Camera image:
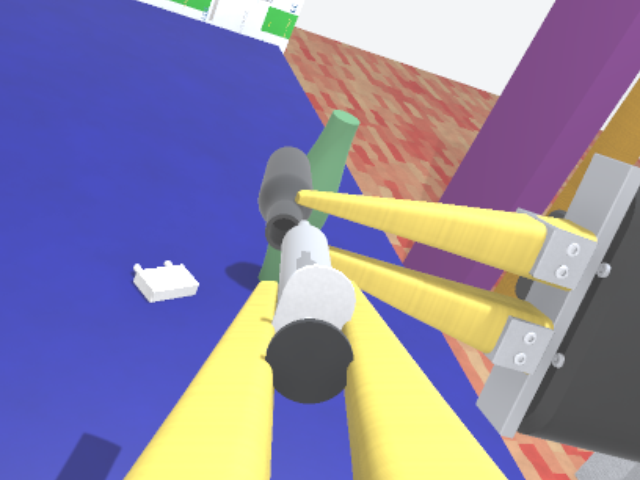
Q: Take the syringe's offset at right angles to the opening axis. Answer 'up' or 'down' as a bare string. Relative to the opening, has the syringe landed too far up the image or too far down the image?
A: up
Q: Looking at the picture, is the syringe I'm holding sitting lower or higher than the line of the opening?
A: higher
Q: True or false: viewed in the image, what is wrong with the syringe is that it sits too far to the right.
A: True
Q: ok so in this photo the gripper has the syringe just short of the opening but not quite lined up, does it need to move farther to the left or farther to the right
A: farther to the left
